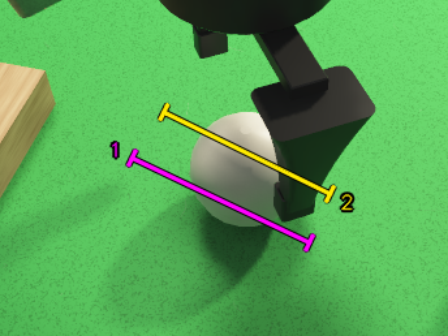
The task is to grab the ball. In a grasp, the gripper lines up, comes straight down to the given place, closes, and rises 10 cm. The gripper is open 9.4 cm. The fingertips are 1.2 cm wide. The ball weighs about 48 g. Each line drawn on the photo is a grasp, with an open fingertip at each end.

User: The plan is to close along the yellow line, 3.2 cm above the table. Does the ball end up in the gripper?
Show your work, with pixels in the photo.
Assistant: Open fingertips: [163, 112] and [330, 193]
Way in: clear.
The fingers overlap it by 2.2 cm from their tips.
Width at the pads: 5.1 cm
Once gripped, the pads press on it about 10° from head-on.
Weight: about 48 g
Center of mass: [246, 169], 0.5 cm horizontally from the middle of where it's gripped
The pads can hold that.
Answer: Yes.
